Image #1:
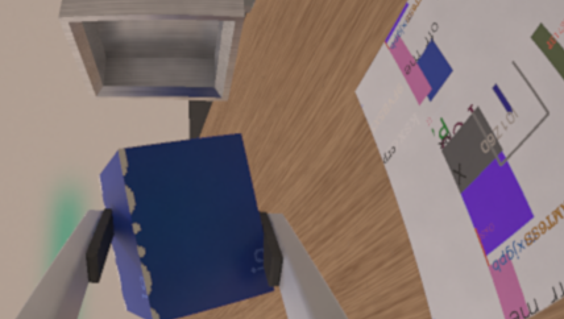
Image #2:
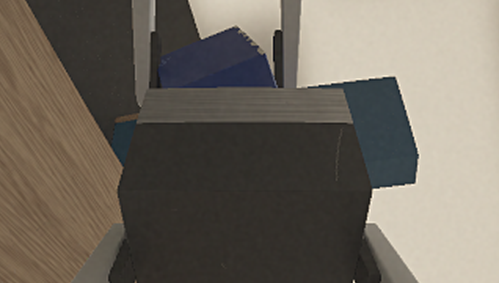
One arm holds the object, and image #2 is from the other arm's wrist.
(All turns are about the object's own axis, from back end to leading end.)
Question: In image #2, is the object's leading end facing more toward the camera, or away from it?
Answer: toward
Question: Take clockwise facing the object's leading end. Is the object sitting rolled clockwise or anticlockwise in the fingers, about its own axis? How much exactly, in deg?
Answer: anticlockwise, 19°
